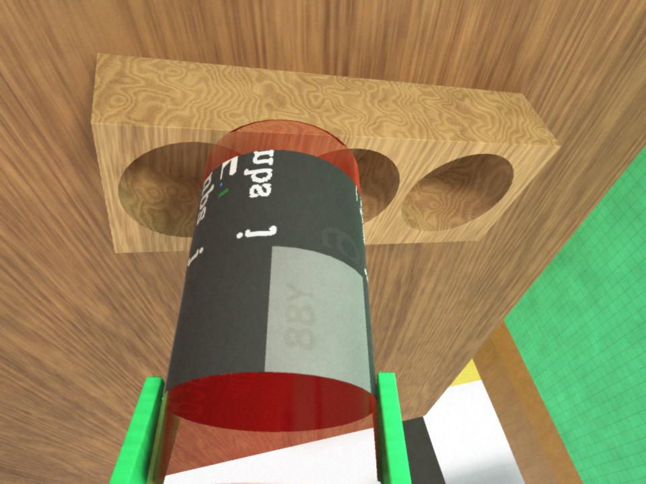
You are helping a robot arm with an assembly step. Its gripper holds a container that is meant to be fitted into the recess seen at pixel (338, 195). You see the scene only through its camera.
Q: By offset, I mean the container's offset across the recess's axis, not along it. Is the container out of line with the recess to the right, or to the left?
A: left
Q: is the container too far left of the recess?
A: yes
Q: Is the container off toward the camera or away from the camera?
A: toward the camera
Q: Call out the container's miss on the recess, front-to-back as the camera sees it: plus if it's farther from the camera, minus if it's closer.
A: -45.3 mm
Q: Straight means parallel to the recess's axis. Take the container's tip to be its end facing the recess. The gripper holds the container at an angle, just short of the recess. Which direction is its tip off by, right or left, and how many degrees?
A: Right, 12 degrees
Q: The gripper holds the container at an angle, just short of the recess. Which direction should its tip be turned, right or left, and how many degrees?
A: Left, 12 degrees
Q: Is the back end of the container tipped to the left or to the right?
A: left
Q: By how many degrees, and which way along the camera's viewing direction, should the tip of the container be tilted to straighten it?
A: 3° toward the camera
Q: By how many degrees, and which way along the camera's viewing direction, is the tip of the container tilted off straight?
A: 3° away from the camera
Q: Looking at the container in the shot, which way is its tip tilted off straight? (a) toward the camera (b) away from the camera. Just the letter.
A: b
